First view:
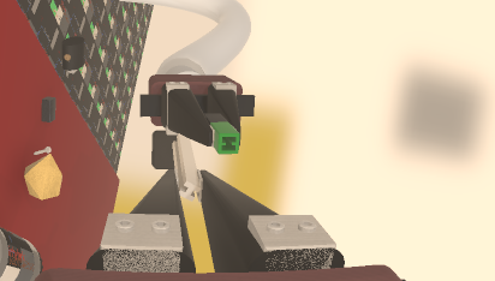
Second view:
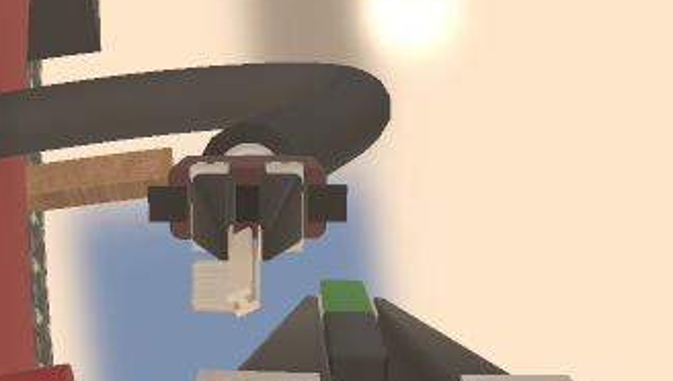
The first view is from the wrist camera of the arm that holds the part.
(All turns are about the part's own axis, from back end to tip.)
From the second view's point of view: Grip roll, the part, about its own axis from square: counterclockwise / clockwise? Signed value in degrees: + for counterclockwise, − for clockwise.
28

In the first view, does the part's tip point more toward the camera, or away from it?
Away
